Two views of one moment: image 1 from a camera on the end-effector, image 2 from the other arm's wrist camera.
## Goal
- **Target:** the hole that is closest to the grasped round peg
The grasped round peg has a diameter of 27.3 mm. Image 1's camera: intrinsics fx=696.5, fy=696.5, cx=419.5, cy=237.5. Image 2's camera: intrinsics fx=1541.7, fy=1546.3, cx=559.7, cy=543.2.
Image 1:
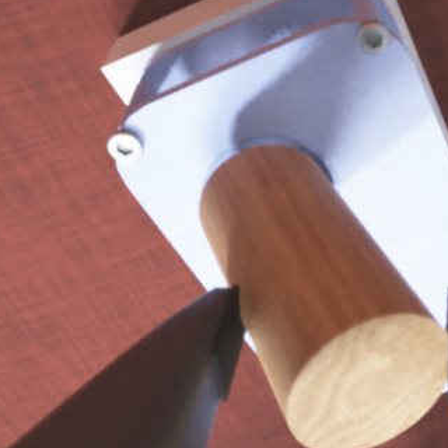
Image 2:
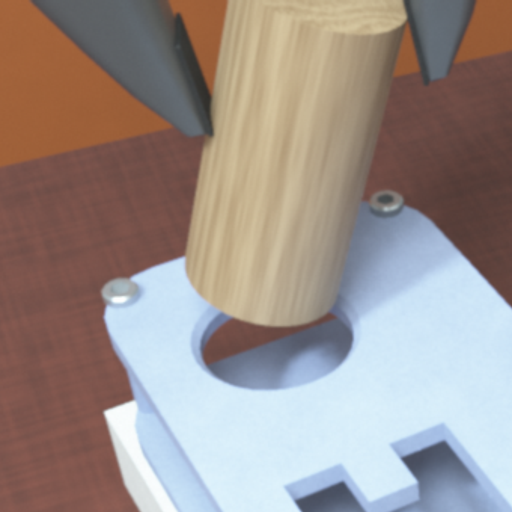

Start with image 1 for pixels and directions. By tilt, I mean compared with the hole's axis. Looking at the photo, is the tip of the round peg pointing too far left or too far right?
It's pointing too far left.
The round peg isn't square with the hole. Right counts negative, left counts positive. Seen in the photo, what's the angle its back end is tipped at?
-17°
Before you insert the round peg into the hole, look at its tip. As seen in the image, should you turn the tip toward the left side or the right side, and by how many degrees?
The right side, 17 degrees
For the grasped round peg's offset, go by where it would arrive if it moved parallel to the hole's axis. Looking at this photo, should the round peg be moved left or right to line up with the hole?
It should be moved right.
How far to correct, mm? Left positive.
-1.6 mm
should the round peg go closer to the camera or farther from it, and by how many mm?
farther from the camera, 4.2 mm
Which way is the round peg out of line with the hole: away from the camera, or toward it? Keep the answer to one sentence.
It is out of line toward the camera.
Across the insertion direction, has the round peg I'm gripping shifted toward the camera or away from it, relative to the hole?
It has shifted toward the camera.
